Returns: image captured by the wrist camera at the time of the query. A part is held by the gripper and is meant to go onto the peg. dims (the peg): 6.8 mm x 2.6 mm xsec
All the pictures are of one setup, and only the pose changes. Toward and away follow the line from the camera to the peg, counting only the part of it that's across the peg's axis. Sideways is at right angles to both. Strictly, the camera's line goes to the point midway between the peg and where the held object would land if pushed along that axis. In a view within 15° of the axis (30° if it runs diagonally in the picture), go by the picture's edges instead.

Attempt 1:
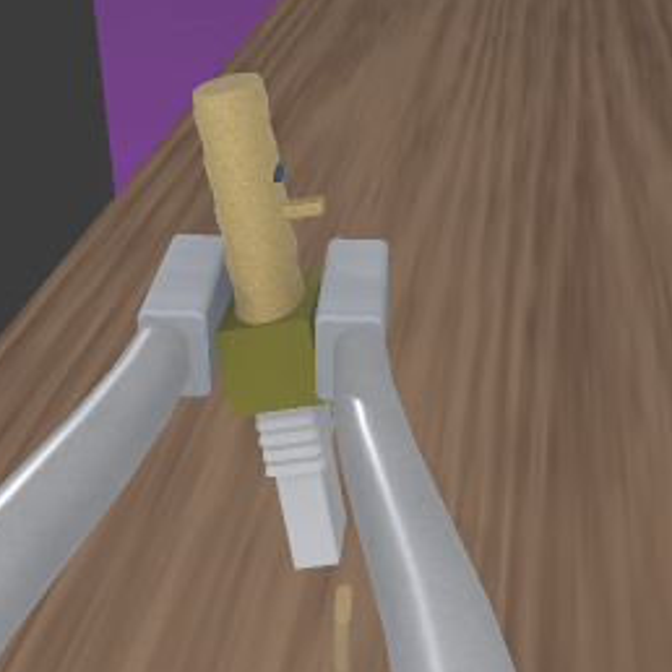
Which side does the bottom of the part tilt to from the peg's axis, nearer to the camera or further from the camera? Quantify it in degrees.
13.8 degrees nearer

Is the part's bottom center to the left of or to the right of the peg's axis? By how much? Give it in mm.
3.3 mm left

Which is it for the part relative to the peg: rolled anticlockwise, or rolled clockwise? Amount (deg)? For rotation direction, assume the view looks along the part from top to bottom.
0.3 degrees clockwise

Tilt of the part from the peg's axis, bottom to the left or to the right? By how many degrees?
9.8 degrees right
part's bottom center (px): (321, 543)
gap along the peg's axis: 8.9 mm

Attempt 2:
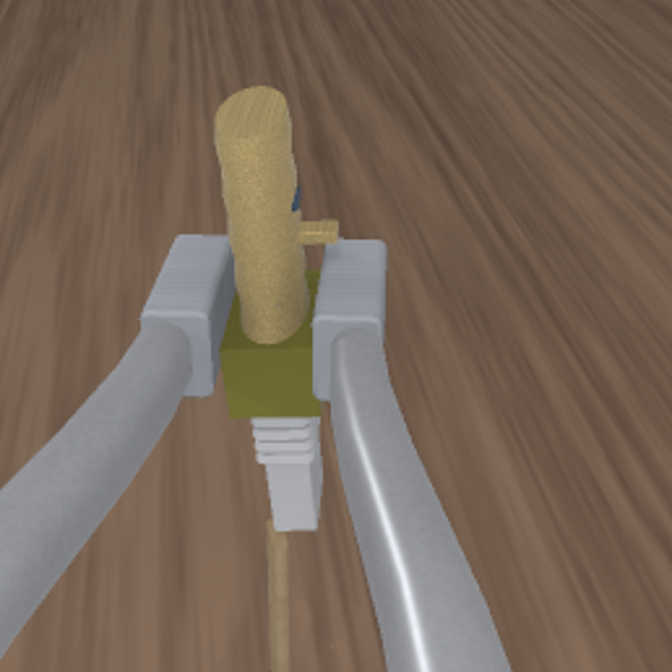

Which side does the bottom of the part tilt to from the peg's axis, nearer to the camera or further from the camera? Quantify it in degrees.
1.7 degrees further

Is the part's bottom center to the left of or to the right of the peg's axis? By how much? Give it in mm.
3.9 mm right

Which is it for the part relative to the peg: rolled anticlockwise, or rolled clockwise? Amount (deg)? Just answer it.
22.1 degrees clockwise

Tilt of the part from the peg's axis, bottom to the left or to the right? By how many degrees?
4.6 degrees right
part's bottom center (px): (299, 502)
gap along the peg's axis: 4.0 mm

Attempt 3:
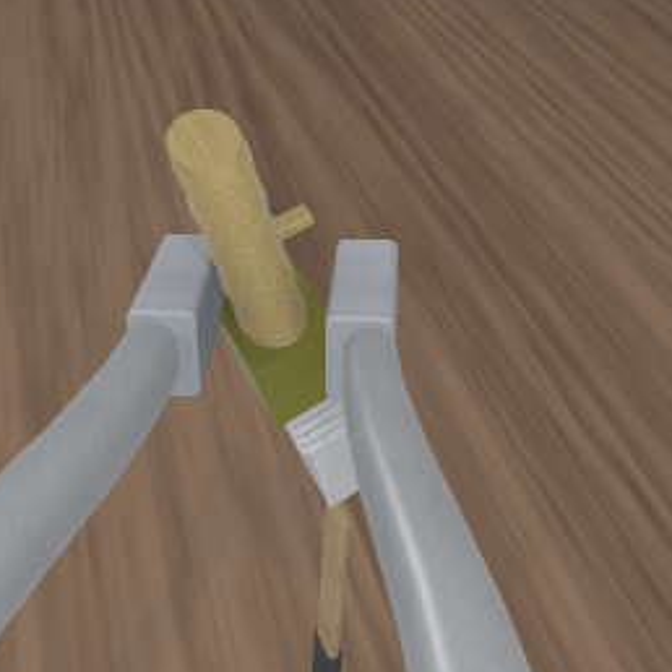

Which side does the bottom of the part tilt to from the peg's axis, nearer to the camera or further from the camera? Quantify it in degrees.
5.9 degrees further

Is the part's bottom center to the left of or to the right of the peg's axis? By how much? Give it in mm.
1.0 mm left

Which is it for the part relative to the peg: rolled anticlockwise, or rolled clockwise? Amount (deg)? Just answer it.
0.6 degrees anticlockwise

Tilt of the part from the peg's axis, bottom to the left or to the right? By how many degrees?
15.9 degrees right
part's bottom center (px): (334, 473)
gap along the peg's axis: 11.7 mm

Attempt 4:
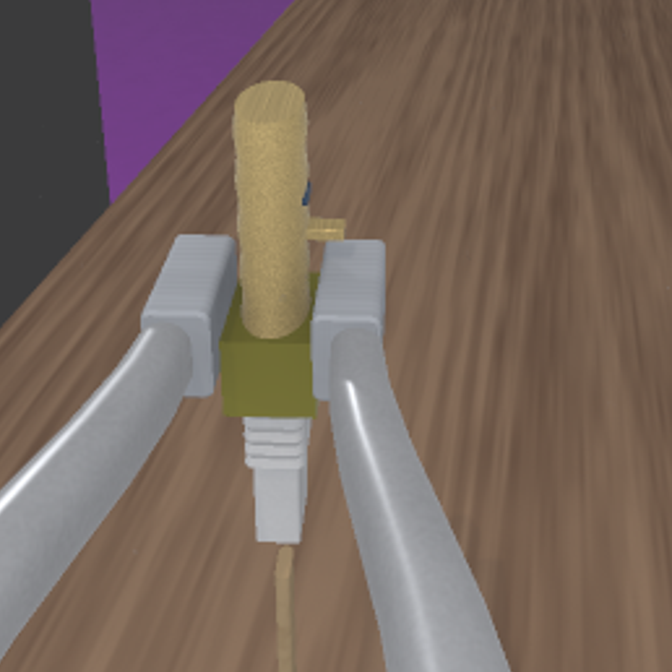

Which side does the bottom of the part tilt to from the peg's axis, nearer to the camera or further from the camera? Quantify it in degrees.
0.0 degrees

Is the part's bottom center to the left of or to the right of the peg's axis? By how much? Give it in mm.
0.0 mm

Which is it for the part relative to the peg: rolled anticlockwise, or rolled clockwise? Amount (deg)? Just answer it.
0.0 degrees

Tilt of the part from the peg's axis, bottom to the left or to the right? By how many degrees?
0.0 degrees
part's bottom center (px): (282, 515)
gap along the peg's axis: 10.4 mm

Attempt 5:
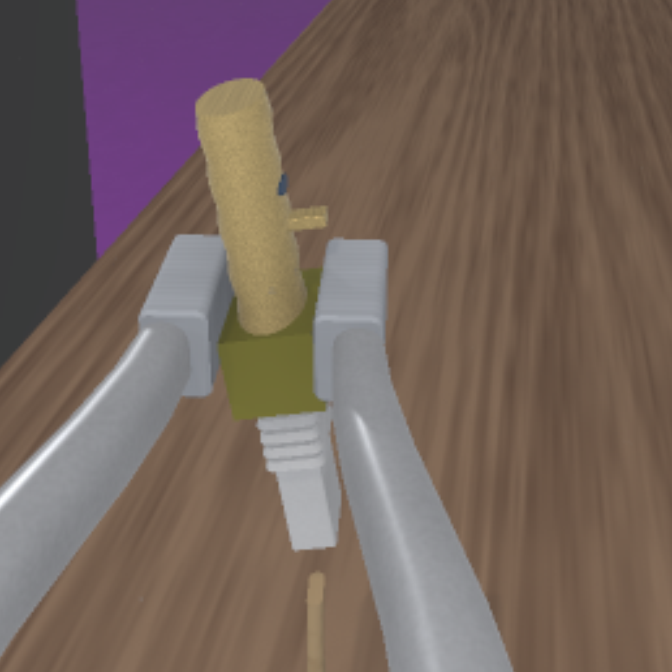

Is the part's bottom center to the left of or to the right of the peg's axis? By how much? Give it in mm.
0.5 mm right

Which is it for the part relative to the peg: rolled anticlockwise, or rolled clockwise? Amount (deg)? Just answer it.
0.9 degrees clockwise

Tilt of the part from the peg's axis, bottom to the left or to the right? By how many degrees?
9.1 degrees right
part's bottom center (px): (318, 522)
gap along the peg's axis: 9.9 mm

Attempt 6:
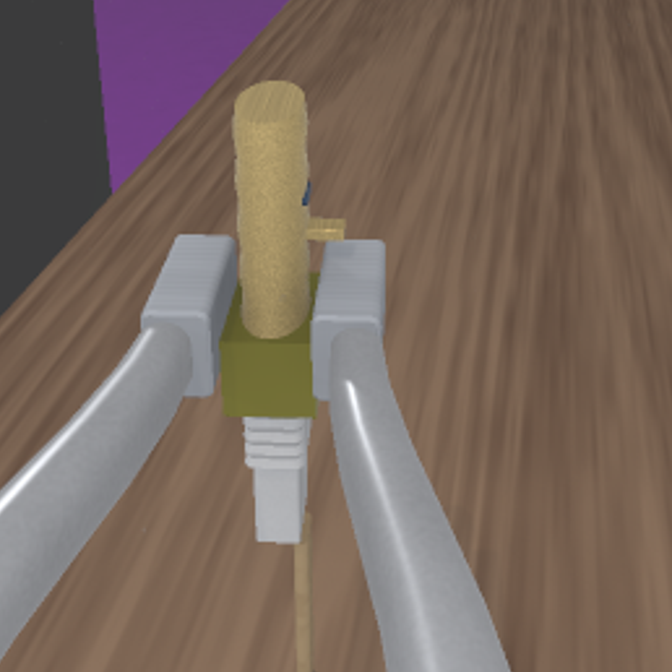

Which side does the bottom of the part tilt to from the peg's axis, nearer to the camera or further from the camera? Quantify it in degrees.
0.0 degrees

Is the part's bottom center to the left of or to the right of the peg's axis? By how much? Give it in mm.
3.2 mm left

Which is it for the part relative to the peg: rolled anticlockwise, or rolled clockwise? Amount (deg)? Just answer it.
0.0 degrees

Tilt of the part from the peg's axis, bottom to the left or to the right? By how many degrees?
0.0 degrees
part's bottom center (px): (282, 515)
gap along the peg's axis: 2.5 mm

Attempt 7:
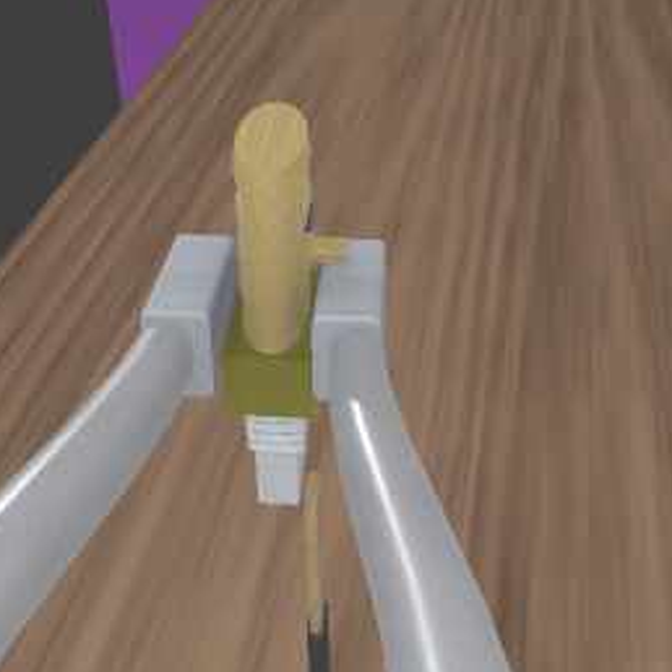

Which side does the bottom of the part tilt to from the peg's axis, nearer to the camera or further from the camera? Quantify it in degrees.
5.2 degrees further

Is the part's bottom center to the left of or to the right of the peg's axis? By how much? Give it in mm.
5.1 mm left

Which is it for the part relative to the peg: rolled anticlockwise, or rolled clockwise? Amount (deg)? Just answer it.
0.0 degrees

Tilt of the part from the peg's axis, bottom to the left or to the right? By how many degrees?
1.0 degrees left
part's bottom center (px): (282, 474)
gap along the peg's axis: 4.1 mm

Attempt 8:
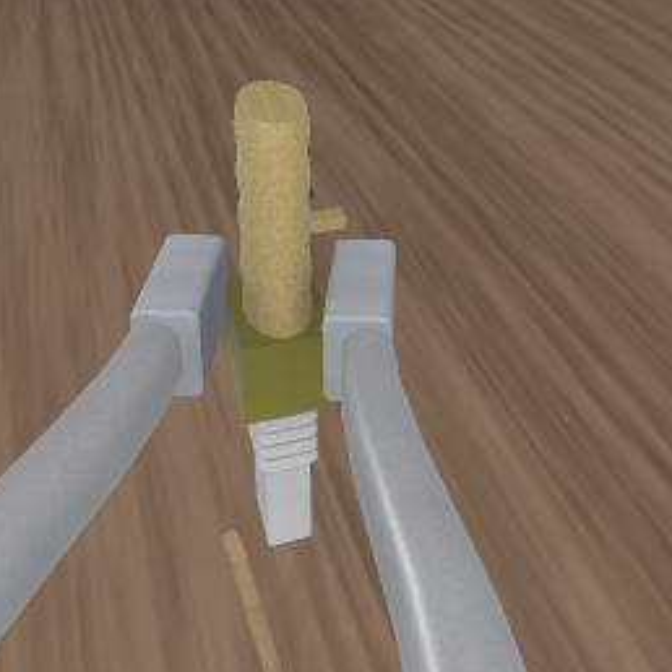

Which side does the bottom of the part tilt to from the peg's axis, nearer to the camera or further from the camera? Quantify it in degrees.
1.9 degrees nearer

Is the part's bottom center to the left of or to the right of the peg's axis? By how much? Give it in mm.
8.9 mm right

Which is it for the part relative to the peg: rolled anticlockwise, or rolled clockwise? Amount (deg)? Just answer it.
10.2 degrees clockwise

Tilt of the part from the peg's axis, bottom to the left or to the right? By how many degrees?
9.9 degrees left
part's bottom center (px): (283, 515)
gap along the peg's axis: 0.9 mm
